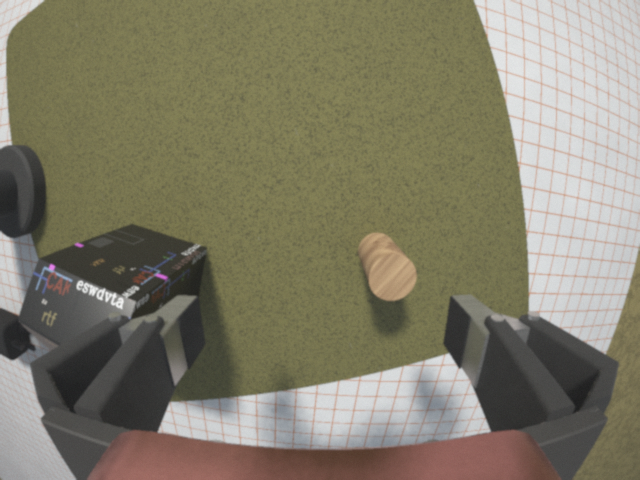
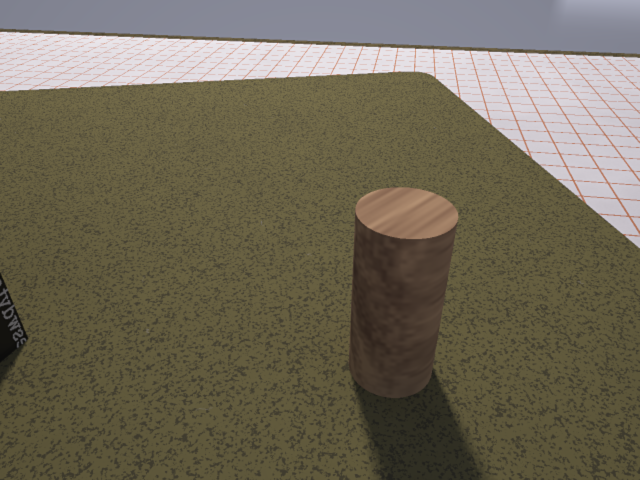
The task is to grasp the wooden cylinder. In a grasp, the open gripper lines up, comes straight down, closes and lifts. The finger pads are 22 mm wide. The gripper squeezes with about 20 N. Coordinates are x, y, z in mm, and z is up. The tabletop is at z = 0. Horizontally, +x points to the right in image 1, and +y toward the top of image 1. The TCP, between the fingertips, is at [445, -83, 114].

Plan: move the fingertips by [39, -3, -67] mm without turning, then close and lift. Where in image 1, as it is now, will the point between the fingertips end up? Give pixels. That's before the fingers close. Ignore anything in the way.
[390, 274]

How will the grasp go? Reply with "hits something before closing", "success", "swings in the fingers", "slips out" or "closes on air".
success

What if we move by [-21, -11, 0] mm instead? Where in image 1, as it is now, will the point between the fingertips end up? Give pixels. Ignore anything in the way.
[271, 348]

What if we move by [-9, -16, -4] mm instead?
[302, 353]
